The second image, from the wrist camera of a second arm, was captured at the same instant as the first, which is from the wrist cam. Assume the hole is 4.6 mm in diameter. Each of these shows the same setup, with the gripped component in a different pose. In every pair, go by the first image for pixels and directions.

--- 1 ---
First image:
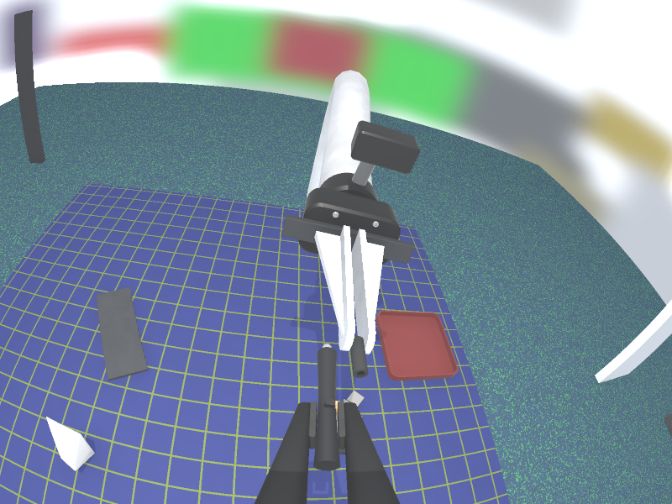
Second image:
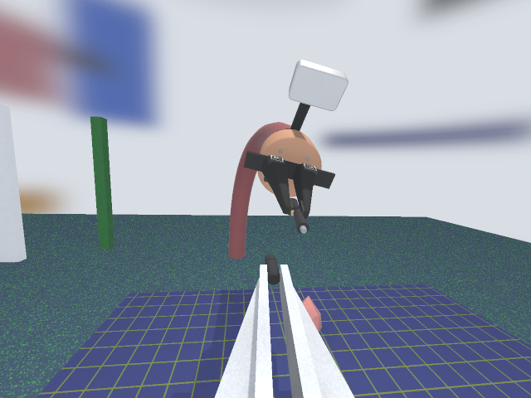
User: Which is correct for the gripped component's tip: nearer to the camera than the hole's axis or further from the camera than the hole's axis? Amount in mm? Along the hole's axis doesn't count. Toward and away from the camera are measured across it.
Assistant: 27 mm nearer
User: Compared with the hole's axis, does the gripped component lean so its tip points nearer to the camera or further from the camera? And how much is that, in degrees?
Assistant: 6° further
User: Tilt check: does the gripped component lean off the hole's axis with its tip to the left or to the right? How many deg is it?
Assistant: 1° right
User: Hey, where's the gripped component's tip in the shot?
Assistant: (327, 346)
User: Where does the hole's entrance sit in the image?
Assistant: (360, 373)
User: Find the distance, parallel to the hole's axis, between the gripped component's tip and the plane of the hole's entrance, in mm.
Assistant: 1 mm

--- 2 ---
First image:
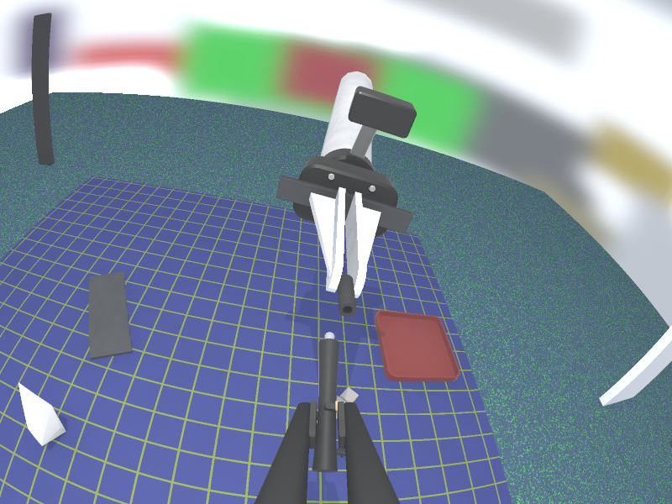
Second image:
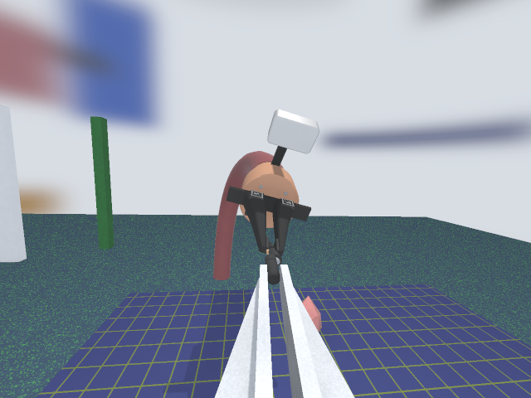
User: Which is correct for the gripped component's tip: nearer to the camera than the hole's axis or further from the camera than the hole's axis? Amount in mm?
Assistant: 5 mm further
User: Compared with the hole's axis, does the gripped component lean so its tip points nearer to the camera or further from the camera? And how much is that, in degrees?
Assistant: 14° nearer
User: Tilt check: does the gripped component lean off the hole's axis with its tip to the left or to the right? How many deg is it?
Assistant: 3° right
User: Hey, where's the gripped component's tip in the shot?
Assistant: (329, 334)
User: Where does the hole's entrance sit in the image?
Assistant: (347, 310)
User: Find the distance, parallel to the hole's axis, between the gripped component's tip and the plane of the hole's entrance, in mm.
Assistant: 9 mm

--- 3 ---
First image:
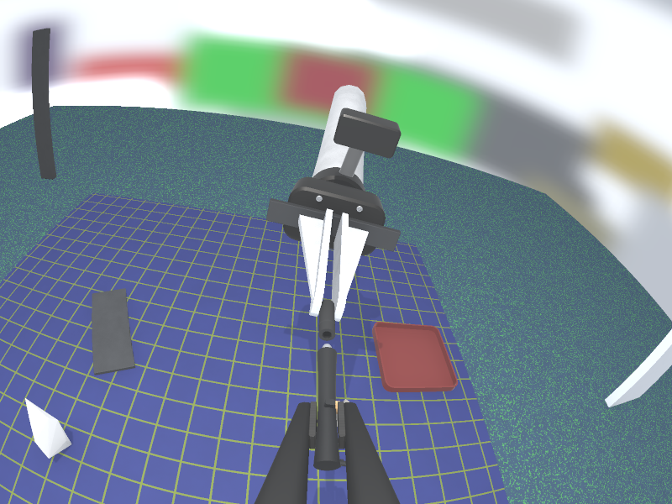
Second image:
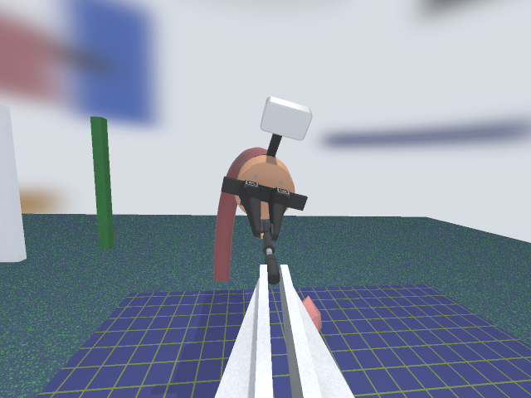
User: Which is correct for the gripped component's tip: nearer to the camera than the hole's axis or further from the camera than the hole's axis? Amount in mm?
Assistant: 0 mm
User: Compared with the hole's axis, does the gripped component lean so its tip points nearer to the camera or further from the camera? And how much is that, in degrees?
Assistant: 0°
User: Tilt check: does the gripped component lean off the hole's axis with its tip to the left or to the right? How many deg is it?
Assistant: 0°
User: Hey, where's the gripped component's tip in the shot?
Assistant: (327, 346)
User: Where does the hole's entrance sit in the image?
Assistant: (327, 334)
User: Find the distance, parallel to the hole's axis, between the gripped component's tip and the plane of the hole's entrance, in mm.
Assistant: 8 mm

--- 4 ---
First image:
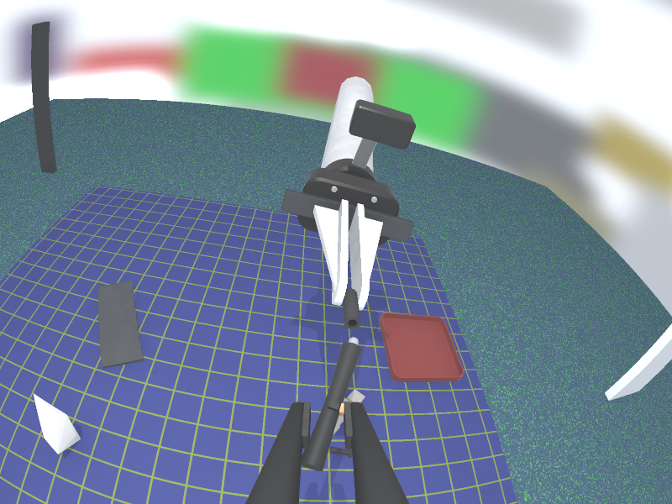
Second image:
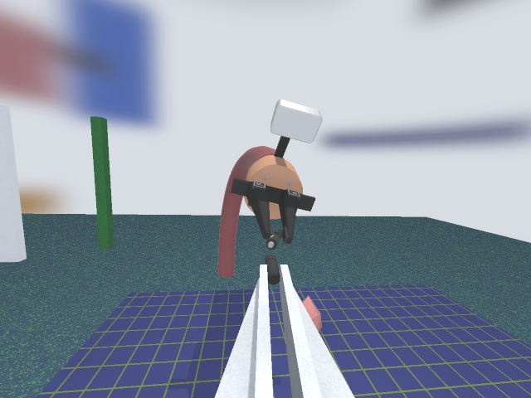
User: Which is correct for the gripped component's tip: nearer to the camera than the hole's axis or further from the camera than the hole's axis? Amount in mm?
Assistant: 4 mm nearer
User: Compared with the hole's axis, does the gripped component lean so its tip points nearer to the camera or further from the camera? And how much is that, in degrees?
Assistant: 8° nearer
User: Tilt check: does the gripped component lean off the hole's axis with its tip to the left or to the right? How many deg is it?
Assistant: 18° right
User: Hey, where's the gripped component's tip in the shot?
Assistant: (354, 339)
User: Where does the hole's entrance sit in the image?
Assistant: (352, 323)
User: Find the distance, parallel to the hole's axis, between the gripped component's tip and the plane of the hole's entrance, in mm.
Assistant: 15 mm

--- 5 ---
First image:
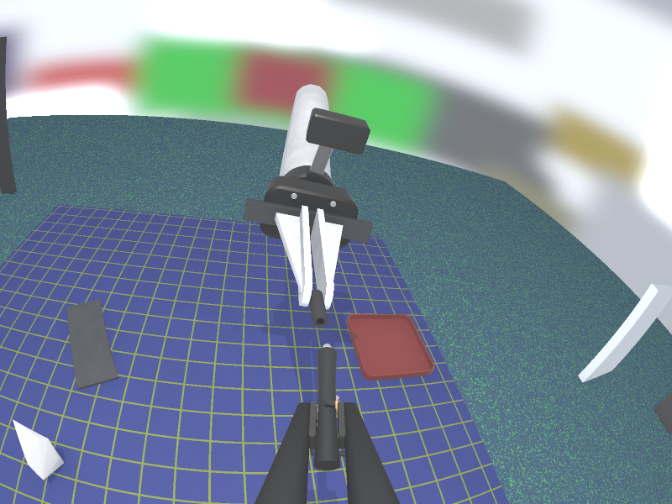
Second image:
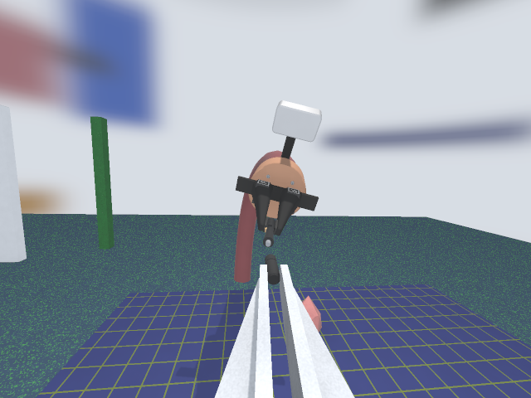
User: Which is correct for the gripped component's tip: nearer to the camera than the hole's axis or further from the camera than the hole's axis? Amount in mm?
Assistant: 2 mm nearer
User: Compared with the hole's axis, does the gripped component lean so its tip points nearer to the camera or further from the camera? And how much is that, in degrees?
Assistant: 1° further
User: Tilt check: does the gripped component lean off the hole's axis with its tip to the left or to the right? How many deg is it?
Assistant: 8° right
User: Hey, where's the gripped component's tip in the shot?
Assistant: (327, 346)
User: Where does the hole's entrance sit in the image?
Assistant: (320, 321)
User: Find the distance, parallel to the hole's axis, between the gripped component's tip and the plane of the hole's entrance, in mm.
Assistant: 19 mm
